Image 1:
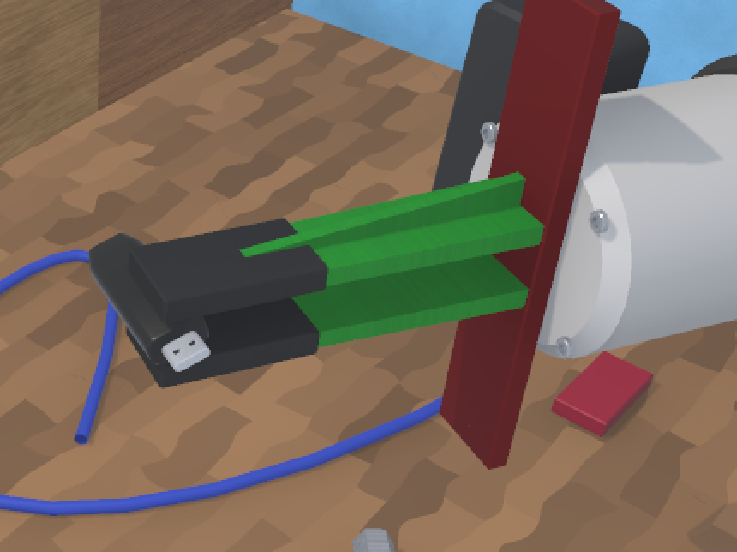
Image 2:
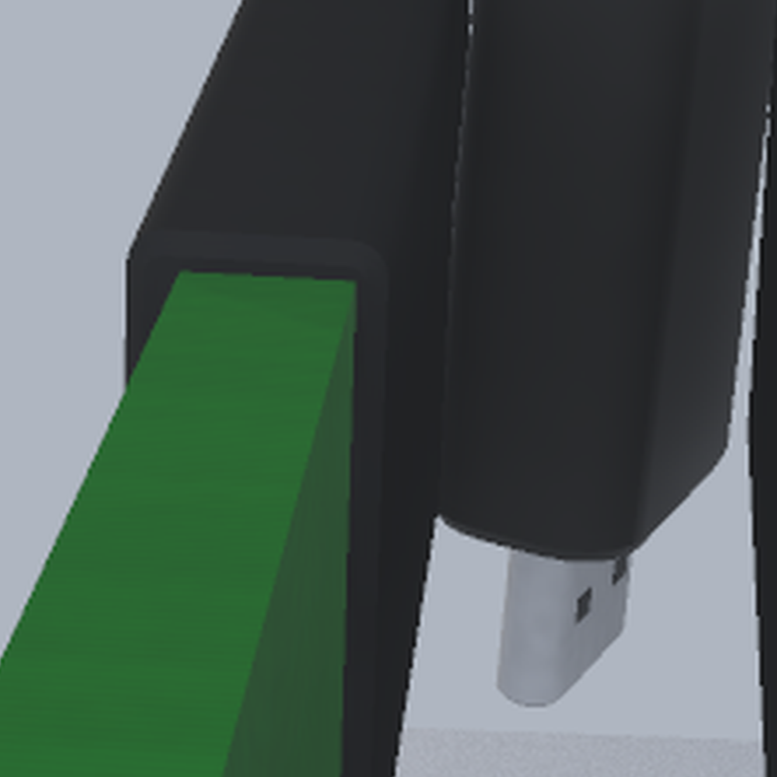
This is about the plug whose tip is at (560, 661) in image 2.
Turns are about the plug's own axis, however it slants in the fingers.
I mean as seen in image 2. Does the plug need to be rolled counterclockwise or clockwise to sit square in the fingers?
Counterclockwise
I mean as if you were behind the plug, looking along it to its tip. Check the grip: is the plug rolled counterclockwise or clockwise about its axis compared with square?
Clockwise
